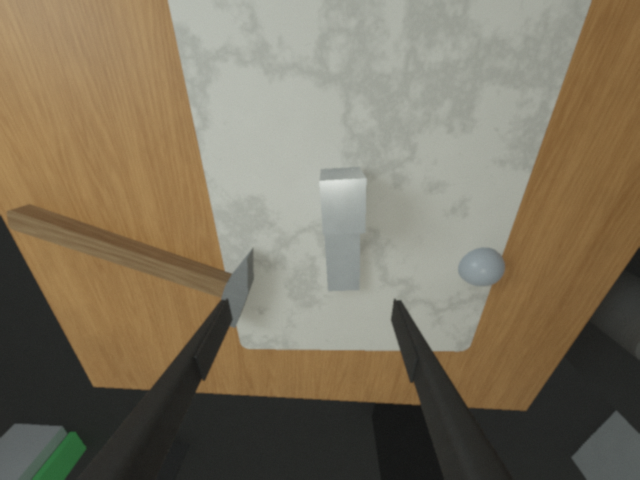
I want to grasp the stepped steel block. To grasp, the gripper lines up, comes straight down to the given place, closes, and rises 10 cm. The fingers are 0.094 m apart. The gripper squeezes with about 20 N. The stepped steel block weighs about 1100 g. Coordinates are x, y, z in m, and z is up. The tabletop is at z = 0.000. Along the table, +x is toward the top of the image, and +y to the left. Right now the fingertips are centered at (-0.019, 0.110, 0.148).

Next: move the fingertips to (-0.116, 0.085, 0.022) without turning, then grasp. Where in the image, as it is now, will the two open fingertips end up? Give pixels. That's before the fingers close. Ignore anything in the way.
(299, 300) and (378, 300)

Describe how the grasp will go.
The fingers miss it, and close on air.

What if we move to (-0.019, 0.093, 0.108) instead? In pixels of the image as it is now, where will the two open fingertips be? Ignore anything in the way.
(272, 271) and (403, 271)

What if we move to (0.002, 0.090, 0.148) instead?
(259, 279) and (432, 279)

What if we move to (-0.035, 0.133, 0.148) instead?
(197, 329) and (350, 329)

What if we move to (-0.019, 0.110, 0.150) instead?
(229, 311) and (392, 311)

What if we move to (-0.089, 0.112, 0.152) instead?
(240, 390) and (376, 392)

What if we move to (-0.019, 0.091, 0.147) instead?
(262, 308) and (424, 309)

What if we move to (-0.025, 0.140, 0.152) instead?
(179, 320) and (339, 321)
